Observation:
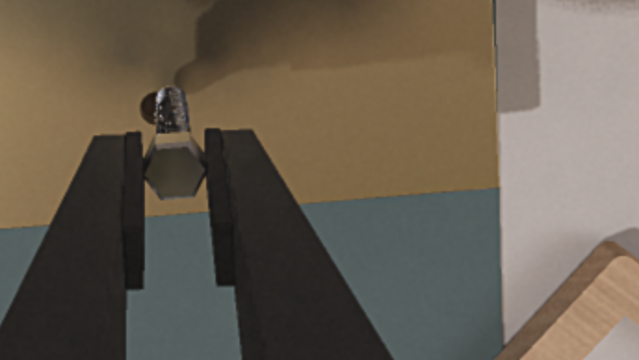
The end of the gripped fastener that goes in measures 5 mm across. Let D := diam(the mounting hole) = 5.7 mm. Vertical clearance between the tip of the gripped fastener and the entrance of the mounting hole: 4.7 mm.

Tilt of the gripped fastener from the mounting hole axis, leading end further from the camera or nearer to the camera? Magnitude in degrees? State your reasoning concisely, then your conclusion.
Leading end at (171, 100)
20 mm back along its center line: (174, 152)
If it were straight, that would be at (174, 152)
The difference has a component of 0.0 px further from the camera
At about 6.97 px/mm, that's 0.0 / 6.97 = 0.0 mm
Its tail end leans asin(0.0 / 20) = 0° that way
Answer: 0°

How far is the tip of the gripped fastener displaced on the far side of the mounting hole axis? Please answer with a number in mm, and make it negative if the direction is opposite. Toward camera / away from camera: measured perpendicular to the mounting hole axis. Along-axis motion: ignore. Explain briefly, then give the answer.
Leading end at (171, 100), mounting hole at (157, 108)
Gap along the axis ≈ 4.7 mm
Pushed straight in, it lands at (171, 90)
Its miss has a component of 18.2 px nearer to the camera
Scale that way ≈ 6.03 px/mm
Offset = 18.2 / 6.03 = 3.0 mm
Answer: -3.0

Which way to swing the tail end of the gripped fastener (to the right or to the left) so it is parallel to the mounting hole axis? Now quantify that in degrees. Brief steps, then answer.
Leading end at (171, 100)
20 mm back along its center line: (174, 152)
If it were straight, that would be at (174, 152)
The difference has a component of 0.0 px to the left
At about 7.41 px/mm, that's 0.0 / 7.41 = 0.0 mm
Its tail end leans asin(0.0 / 20) = 0° that way
Answer: 0°
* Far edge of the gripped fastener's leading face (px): (171, 115)
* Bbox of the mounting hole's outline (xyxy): [139, 91, 175, 125]
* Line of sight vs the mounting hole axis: 21°
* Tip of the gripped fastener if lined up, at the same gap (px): (157, 119)
